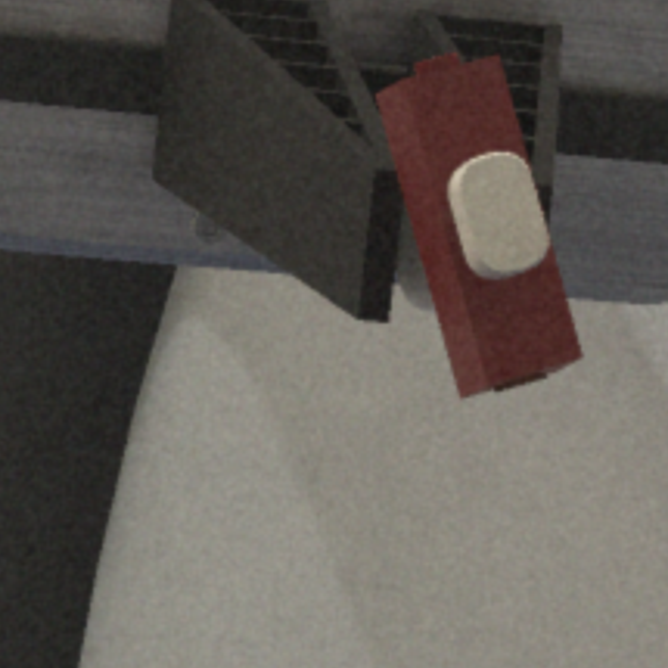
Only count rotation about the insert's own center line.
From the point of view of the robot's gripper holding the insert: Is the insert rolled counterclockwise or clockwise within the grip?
clockwise
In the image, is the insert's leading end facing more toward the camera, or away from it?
toward
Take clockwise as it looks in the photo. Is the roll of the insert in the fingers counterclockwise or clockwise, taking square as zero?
counterclockwise
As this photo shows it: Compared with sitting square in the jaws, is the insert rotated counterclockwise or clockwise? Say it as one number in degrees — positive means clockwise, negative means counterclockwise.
-20.2
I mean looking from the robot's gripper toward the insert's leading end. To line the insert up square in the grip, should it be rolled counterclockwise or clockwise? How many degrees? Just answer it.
counterclockwise, 20.2°
